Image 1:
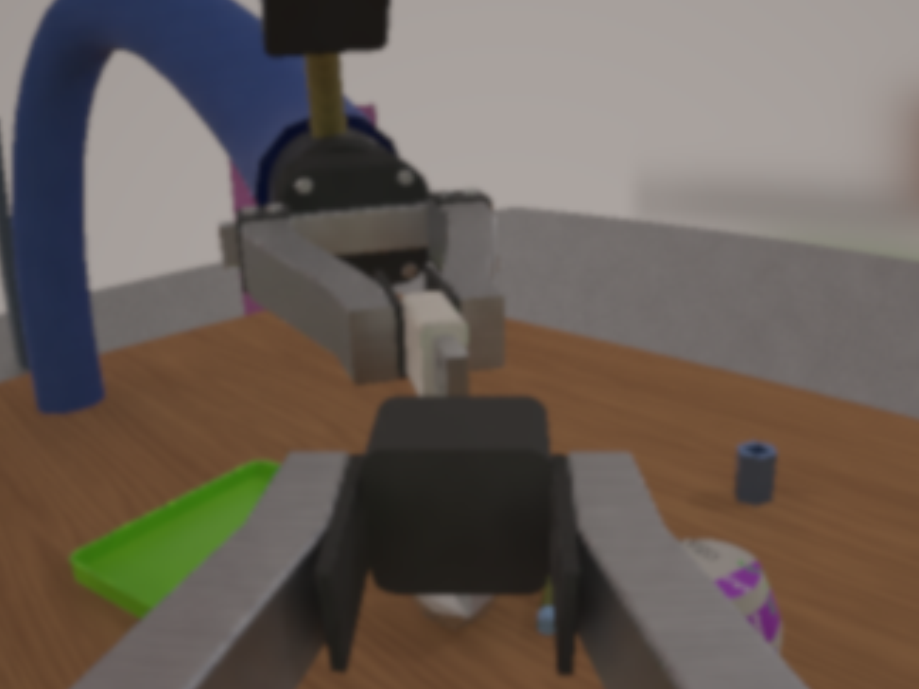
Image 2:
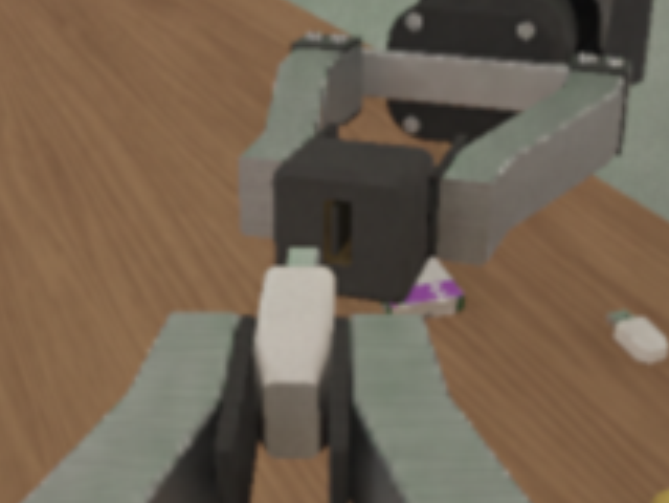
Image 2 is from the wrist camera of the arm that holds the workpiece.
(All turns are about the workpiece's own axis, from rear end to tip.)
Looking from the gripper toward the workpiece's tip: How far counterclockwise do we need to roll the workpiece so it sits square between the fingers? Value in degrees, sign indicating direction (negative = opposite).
0
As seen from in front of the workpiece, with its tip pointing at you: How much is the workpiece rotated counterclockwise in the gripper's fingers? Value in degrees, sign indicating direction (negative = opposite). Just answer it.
0
